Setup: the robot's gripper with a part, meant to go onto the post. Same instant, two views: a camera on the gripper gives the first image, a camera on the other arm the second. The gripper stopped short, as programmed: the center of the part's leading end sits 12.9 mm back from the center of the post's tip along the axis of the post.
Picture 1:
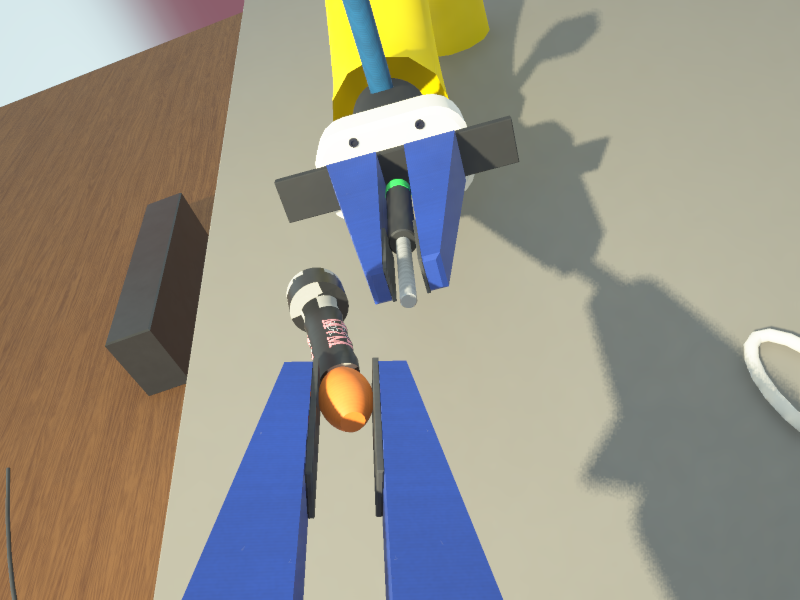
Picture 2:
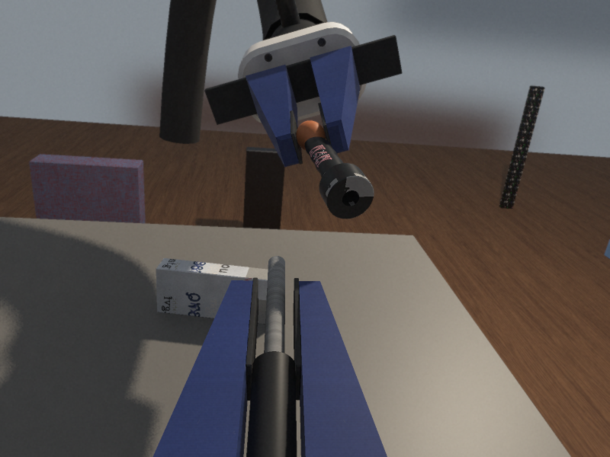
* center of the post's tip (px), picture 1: x=408, y=301
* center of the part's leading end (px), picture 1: x=315, y=292
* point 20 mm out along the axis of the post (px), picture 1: x=411, y=334
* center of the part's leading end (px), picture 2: x=350, y=198
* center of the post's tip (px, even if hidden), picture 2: x=276, y=261
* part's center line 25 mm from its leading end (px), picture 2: x=330, y=167
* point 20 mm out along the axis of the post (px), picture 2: x=277, y=229
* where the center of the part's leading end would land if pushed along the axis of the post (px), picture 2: x=355, y=218
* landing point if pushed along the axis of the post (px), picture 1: x=318, y=273
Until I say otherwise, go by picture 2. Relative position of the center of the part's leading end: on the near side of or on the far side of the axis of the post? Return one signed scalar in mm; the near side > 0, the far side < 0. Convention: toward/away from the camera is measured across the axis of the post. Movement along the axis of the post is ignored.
15.2
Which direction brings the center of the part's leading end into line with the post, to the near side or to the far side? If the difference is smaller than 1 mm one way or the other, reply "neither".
far side
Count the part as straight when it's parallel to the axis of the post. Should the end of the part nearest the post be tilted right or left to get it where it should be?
left
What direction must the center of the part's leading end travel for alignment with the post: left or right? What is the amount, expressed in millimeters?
left, 27.3 mm
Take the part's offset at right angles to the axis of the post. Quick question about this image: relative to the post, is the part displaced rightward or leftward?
It's displaced rightward.
